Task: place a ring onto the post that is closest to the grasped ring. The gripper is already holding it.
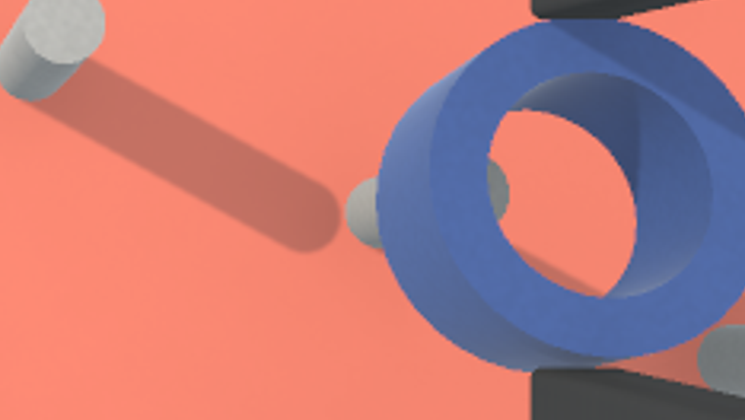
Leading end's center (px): [532, 213]
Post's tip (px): [468, 192]
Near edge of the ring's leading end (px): [380, 243]
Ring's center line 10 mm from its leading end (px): [590, 187]
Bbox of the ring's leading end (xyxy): [375, 58, 688, 374]
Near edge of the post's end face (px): [428, 200]
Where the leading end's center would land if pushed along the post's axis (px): [500, 219]
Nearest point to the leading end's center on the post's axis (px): [499, 185]
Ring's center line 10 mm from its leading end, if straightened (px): [586, 203]
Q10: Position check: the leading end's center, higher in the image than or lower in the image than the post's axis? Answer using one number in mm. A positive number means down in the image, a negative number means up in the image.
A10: 2.7
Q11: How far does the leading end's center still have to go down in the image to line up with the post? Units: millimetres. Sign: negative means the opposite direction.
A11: -2.7
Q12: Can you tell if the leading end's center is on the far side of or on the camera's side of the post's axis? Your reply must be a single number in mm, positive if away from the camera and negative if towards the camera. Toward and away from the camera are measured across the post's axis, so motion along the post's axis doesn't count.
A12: 2.2
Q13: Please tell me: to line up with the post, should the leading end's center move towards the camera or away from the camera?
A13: Towards
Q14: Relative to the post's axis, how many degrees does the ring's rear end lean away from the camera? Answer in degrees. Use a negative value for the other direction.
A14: 4
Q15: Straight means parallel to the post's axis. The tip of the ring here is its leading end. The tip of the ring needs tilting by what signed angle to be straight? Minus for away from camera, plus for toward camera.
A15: -4°
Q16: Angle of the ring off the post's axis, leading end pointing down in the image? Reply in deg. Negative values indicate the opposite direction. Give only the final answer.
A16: 6
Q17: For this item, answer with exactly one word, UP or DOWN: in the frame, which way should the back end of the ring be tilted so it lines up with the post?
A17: DOWN
